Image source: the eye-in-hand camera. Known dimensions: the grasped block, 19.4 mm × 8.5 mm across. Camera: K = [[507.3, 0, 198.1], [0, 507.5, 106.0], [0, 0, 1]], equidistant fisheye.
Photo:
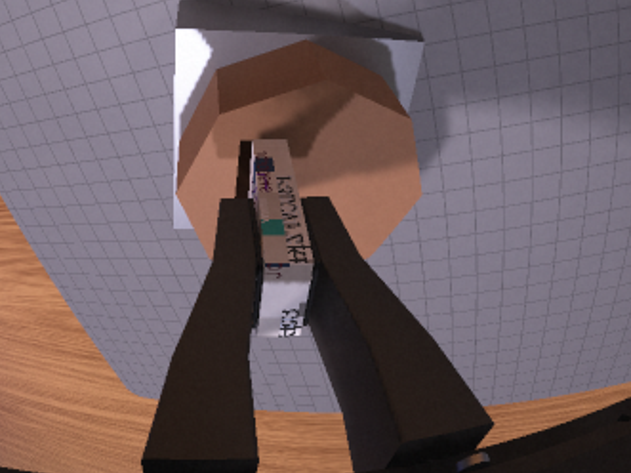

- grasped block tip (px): (266, 172)
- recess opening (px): (259, 176)
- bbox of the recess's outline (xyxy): [233, 140, 286, 209]
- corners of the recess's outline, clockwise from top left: (240, 140), (286, 141), (276, 209), (233, 209)
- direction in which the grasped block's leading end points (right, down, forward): [0.04, -0.41, 0.91]
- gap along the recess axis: 3.1 mm
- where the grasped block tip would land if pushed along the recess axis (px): (265, 165)
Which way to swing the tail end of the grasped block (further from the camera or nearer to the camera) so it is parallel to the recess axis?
further
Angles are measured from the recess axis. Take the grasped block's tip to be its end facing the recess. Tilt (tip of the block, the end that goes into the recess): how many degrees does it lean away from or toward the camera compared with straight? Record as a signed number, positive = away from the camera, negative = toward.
5.3°
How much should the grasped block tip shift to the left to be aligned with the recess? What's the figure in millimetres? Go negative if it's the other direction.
2.1
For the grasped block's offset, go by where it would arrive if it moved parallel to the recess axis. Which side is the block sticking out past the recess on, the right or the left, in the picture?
right
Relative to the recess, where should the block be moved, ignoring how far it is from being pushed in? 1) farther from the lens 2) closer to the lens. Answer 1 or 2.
1
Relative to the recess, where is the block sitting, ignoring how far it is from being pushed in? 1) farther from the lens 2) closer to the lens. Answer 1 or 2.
2
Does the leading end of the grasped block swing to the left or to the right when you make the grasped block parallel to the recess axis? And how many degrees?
1.3 deg left
